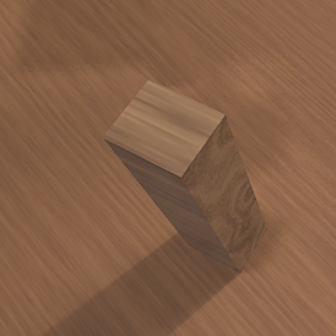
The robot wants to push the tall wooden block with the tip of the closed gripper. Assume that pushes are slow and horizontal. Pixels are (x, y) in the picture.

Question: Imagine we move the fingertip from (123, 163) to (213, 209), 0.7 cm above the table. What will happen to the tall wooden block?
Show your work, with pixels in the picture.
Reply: In the picture, it goes mostly right.
The center of mass is at (203, 193). Projected to the push's height, it's at (224, 231).
The push's line passes above the center of mass.
Pushing right, above the center of mass, turns it clockwise.
Answer: It slides, and turns clockwise by about 30° (seen from above).
